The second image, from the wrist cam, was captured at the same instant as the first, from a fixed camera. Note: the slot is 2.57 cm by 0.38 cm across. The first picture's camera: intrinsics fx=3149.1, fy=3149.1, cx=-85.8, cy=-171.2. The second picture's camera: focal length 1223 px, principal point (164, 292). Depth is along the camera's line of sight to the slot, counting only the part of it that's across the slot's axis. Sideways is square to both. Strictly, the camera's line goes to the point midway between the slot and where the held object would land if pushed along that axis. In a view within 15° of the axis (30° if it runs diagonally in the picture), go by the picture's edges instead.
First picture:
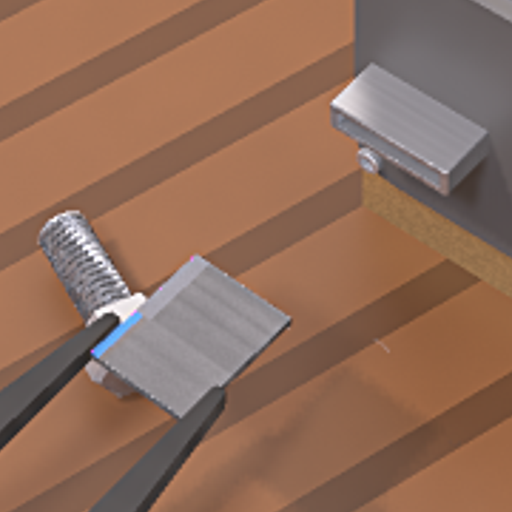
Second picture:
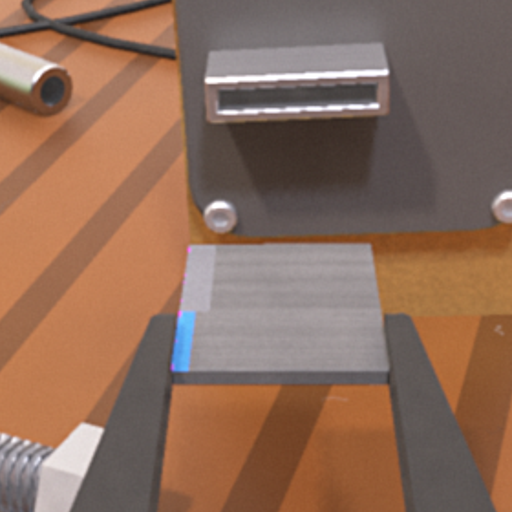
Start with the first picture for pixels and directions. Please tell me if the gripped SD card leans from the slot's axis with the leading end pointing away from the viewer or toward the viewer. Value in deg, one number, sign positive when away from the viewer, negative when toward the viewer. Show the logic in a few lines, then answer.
Leading end at (243, 288)
30 mm back along its center line: (144, 382)
If it were straight, that would be at (144, 386)
The difference has a component of 2.4 px toward the viewer
At about 2.14 px/mm, that's 2.4 / 2.14 = 1.1 mm
Its tail end leans asin(1.1 / 30) = 2° that way, so its leading end points away from the viewer
So: 2
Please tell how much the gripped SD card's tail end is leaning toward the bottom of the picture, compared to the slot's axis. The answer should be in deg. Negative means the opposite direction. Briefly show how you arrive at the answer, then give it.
Leading end at (243, 288)
30 mm back along its center line: (144, 382)
If it were straight, that would be at (144, 386)
The difference has a component of 2.8 px toward the top of the picture
At about 5.28 px/mm, that's 2.8 / 5.28 = 0.5 mm
Its tail end leans asin(0.5 / 30) = 1° that way, so its leading end points toward the bottom of the picture
So: -1
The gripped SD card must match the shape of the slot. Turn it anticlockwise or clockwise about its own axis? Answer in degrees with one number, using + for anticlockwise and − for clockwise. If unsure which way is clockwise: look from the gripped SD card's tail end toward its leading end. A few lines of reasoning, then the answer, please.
Across its leading end, its midline runs from (196, 256) to (291, 321)
Matched to the slot, that would run from (196, 257) to (291, 320)
So it's rolled about 2° clockwise
So: 2
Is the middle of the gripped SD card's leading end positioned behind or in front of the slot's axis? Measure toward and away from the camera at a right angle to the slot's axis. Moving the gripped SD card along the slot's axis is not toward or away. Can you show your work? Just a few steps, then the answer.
The first picture: leading end at (243, 288), slot at (387, 149)
The second picture: leading end at (279, 250), slot at (297, 98)
Let g be the gap along the axis, d the offset away from the first picture's camera, and s the offset downward in the first picture
s ≈ -0.5 mm
In the first picture it looks 39.3 mm out along the axis: 0.86 g + 0.5 d = 39.3
In the second picture it looks 20.0 mm out along the axis: 0.36 g + 0.83 d + 0.42 s = 20.0
Solving: g = 42.2 mm, d = 6.1 mm
So: behind
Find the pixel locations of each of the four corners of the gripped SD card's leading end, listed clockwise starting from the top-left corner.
(196, 253), (291, 317), (291, 324), (196, 259)
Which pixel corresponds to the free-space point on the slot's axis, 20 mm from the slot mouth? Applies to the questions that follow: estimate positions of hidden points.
(325, 211)
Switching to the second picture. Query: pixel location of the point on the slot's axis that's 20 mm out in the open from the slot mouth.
(299, 148)
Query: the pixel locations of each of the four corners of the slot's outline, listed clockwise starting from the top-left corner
(216, 90), (378, 83), (377, 105), (217, 112)
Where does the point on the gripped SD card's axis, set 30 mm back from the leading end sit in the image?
(279, 368)
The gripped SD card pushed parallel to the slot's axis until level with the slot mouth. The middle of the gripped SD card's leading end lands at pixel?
(278, 128)
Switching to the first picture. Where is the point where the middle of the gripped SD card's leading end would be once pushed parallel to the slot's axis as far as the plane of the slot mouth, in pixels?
(374, 158)
